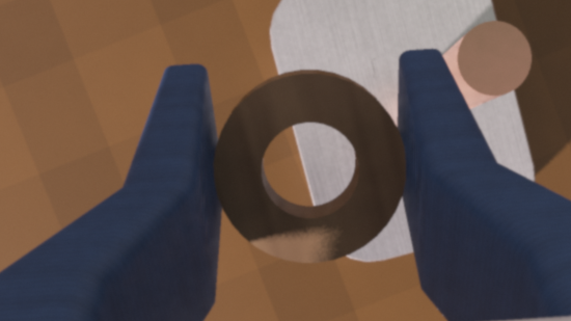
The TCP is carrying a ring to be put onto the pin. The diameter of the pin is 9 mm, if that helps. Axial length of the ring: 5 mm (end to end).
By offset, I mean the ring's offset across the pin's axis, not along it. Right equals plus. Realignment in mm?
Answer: 22.3 mm

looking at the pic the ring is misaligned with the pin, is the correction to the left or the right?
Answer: to the right

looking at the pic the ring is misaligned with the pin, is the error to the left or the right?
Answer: to the left

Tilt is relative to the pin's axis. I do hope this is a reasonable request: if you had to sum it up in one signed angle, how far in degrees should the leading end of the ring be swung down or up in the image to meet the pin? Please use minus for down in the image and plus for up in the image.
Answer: -12°

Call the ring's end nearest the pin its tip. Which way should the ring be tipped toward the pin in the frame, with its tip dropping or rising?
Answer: dropping

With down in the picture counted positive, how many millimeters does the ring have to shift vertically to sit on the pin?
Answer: -12.5 mm

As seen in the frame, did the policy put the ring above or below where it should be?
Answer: Below

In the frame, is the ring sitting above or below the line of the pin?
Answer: Below
